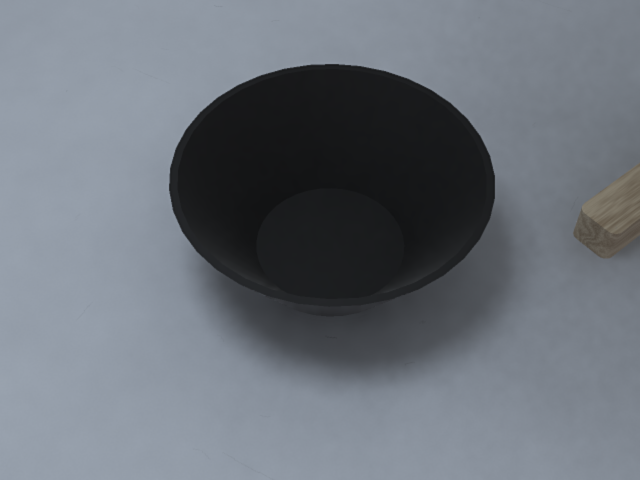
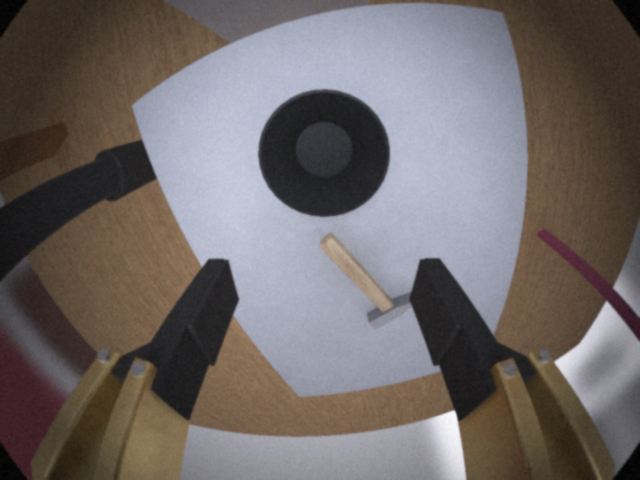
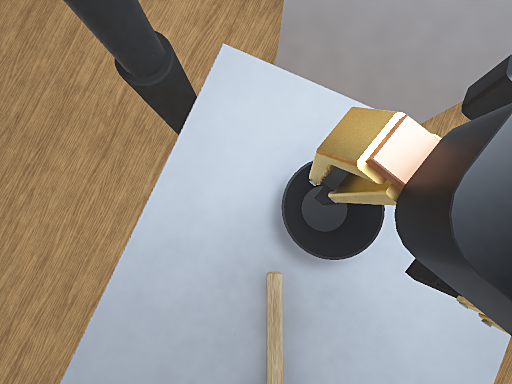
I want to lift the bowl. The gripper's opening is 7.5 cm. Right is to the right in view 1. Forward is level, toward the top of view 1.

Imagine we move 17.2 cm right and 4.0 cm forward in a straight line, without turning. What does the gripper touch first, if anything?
Nothing
